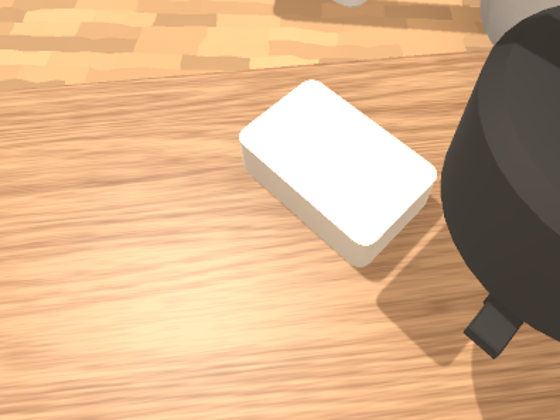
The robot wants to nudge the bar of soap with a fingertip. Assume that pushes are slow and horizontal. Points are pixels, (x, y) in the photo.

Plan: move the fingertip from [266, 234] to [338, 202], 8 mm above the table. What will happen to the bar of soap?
It slides, and turns counterclockwise by about 20° (seen from above).
